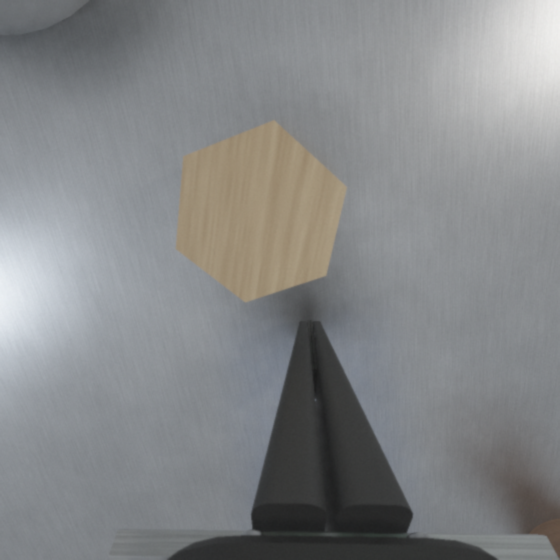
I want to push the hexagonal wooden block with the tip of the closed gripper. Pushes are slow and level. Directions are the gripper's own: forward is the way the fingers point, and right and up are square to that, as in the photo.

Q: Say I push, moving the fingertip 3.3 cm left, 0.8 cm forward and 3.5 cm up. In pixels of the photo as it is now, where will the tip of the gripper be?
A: (229, 253)

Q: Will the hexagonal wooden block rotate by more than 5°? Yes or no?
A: Yes

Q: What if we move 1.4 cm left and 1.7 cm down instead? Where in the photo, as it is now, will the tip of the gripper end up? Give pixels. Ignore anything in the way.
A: (277, 360)
